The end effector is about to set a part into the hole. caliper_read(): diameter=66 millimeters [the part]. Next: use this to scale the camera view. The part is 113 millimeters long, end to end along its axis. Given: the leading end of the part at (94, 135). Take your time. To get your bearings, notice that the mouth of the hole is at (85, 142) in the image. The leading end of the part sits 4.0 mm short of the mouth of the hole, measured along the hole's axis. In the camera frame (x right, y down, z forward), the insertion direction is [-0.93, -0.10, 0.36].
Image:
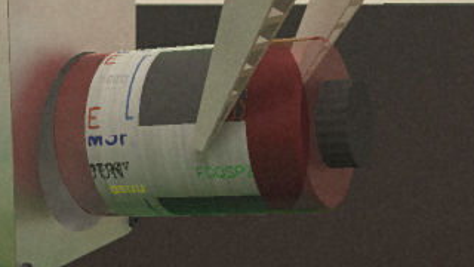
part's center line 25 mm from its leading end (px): (149, 133)
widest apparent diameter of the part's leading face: 153 px
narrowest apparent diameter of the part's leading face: 77 px
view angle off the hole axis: 60.9°
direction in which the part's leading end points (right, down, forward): [-0.92, 0.02, 0.39]
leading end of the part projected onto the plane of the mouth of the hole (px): (85, 135)
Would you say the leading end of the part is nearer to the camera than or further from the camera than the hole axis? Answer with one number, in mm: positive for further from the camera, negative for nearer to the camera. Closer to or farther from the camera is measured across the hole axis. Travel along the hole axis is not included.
-0.6
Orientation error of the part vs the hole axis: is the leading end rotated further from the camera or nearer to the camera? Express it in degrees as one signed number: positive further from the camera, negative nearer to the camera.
1.5
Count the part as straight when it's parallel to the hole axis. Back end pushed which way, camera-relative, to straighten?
Away from the camera.
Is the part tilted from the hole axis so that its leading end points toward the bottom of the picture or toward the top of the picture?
down
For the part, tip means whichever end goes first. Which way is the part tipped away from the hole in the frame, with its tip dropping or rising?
dropping
